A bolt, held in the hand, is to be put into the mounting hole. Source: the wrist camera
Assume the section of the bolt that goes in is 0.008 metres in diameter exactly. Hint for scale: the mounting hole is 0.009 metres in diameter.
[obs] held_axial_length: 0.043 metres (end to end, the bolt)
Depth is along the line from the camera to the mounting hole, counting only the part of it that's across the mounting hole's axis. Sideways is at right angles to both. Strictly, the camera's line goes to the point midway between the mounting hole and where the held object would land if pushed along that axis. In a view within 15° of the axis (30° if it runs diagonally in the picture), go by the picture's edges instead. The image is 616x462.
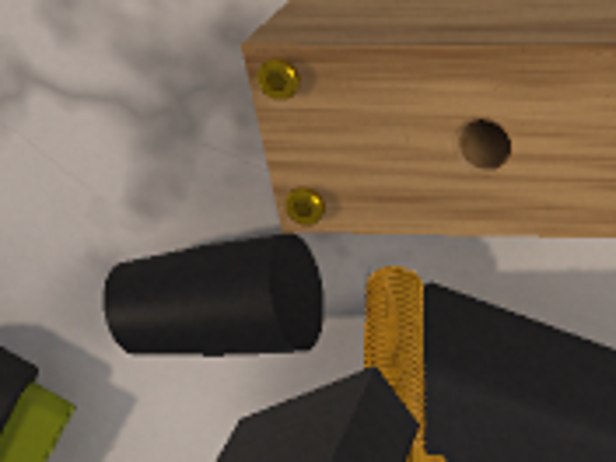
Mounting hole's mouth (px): x=483, y=147
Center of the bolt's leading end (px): x=394, y=284
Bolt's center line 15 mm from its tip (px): x=393, y=365
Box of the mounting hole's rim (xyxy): [457, 121, 510, 171]
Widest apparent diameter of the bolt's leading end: 56 px
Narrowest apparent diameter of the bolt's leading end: 39 px
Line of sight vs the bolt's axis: 44.9°
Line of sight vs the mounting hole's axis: 26.8°
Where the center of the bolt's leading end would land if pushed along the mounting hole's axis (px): x=469, y=153

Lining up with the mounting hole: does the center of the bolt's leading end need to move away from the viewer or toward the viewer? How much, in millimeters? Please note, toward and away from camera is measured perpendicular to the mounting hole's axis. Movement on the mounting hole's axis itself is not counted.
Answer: Toward, 2 mm

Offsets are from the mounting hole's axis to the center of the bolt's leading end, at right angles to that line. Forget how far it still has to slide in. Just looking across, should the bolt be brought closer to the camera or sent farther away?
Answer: closer

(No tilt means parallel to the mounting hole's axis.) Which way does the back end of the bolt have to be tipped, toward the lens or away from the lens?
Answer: Toward the lens

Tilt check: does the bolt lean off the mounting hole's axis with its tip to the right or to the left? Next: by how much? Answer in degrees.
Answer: Left, 19.2°

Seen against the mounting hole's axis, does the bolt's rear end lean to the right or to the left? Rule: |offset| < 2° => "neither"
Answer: Right

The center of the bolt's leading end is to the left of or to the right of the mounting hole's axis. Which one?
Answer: Left

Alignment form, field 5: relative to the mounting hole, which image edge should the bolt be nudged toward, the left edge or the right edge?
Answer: Right edge
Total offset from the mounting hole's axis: 3 mm
